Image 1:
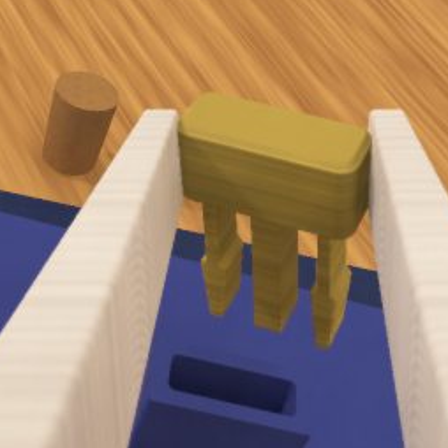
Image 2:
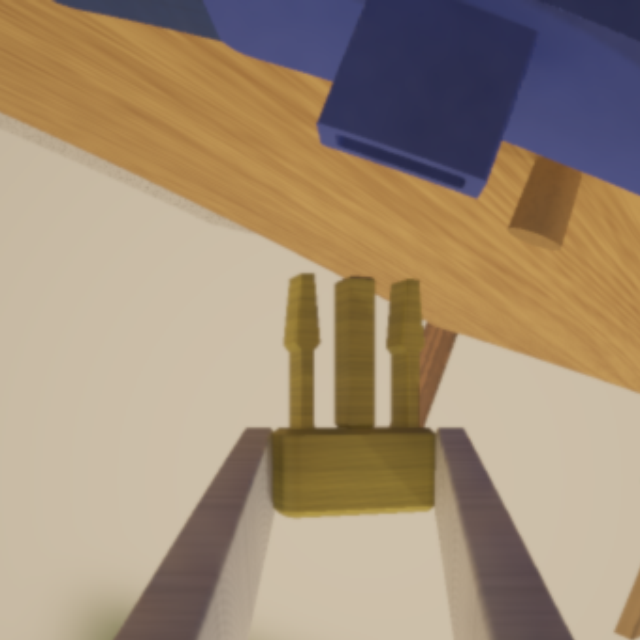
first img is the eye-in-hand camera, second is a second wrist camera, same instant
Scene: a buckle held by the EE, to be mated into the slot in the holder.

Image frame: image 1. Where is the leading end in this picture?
(276, 315)
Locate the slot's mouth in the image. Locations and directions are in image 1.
(234, 385)
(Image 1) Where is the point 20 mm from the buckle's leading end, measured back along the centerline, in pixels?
(275, 225)
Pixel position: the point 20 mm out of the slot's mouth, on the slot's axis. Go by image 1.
(270, 311)
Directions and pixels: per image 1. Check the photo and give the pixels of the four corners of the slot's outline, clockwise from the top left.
(172, 352), (296, 381), (296, 418), (167, 388)
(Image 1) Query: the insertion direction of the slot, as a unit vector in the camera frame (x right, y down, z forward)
[-0.34, 0.74, 0.58]
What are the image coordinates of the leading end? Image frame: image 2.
(354, 278)
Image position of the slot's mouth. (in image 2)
(400, 161)
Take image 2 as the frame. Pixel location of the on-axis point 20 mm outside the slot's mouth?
(361, 267)
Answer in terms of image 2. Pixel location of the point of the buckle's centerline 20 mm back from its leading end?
(354, 398)
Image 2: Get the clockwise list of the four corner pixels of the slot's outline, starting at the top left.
(334, 133), (467, 179), (462, 189), (336, 145)
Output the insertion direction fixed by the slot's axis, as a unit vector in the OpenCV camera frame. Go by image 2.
[0.34, -0.93, -0.11]
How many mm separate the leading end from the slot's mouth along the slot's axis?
23 mm
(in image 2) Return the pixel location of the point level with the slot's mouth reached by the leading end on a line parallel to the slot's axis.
(399, 156)
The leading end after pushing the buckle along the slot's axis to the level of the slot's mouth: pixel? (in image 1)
(234, 399)
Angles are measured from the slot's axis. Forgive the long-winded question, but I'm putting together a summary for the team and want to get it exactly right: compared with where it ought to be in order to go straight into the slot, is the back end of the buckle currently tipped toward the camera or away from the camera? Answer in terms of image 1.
Toward
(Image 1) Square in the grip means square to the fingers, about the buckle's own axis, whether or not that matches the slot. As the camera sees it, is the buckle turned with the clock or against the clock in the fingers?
with
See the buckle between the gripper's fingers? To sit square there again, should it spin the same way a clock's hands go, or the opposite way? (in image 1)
It should spin the opposite way to a clock's hands, by 22°.
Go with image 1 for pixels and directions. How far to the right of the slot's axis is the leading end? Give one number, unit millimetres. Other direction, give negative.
1
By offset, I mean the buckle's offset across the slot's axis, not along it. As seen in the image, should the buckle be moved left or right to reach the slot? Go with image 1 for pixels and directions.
Left
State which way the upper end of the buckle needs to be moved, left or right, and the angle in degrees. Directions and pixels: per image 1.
Right, 18 degrees
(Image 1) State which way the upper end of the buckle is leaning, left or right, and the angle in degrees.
Left, 18 degrees
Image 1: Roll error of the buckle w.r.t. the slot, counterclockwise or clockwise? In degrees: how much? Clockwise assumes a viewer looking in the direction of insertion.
21° clockwise
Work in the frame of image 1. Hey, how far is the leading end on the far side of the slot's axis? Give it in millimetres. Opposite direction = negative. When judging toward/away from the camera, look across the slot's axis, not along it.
-3
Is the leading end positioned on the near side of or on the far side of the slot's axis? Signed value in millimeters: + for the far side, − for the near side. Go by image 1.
-3
